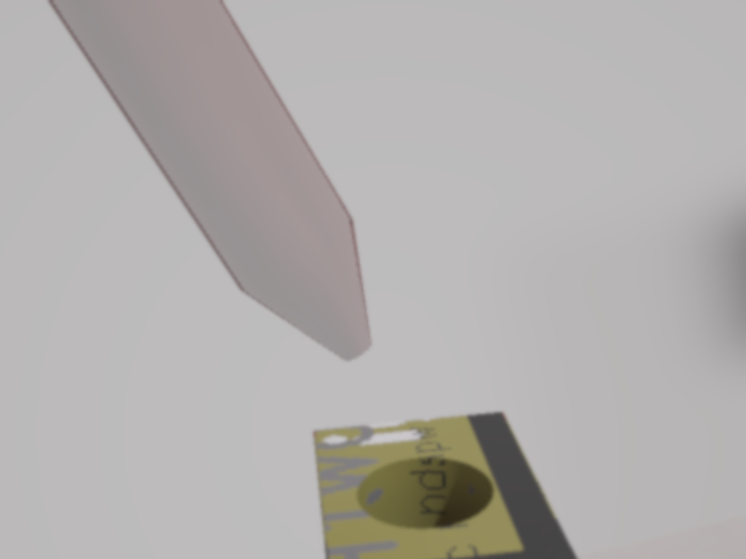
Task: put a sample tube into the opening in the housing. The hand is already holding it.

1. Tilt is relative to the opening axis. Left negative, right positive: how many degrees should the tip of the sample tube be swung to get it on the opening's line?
-27.1°

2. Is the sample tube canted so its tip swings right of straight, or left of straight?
Right

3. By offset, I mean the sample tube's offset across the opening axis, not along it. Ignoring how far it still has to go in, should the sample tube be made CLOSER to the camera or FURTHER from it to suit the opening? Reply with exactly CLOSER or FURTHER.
CLOSER

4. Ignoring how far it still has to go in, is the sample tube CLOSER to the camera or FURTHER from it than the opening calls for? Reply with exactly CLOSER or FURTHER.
FURTHER

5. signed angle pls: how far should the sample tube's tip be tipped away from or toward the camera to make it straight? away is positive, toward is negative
+3.8°

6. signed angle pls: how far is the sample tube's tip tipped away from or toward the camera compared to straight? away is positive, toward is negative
-3.8°

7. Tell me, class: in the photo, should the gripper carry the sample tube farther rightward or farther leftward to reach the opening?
It should carry it farther rightward.

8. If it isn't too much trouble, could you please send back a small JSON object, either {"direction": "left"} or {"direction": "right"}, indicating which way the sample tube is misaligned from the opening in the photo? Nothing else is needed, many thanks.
{"direction": "left"}
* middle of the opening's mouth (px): (425, 490)
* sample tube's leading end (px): (358, 352)
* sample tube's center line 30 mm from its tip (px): (192, 89)
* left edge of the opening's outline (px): (356, 494)
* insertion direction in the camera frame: [0.05, 0.88, 0.46]
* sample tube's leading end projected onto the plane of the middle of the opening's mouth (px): (365, 448)
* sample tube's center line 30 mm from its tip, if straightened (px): (335, 43)
